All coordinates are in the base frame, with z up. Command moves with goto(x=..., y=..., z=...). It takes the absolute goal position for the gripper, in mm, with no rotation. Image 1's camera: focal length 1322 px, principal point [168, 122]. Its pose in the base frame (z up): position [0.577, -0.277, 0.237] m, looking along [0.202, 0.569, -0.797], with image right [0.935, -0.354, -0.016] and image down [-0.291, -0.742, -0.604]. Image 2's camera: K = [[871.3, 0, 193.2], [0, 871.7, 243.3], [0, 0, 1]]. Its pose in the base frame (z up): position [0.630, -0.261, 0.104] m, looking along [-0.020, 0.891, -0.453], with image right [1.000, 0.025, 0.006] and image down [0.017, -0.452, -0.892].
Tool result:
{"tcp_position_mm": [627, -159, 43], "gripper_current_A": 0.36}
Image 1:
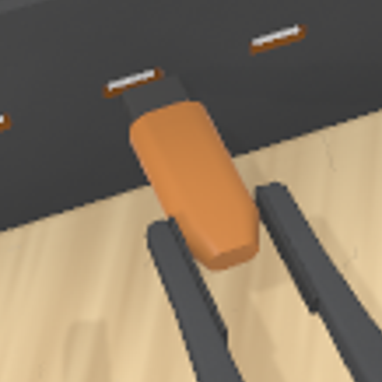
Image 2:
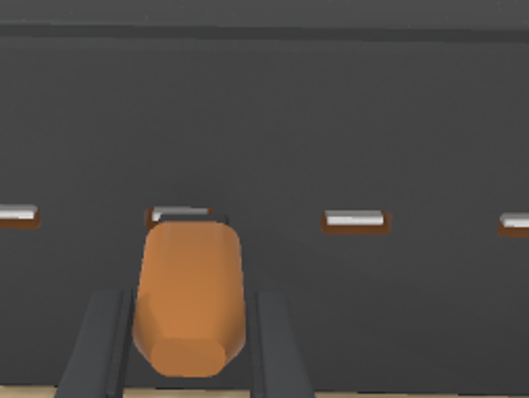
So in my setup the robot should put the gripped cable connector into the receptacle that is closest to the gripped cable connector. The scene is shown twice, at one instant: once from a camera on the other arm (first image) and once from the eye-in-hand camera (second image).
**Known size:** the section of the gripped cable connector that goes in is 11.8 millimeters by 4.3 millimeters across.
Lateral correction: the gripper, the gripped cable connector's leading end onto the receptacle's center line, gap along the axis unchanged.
goto(x=625, y=-159, z=43)
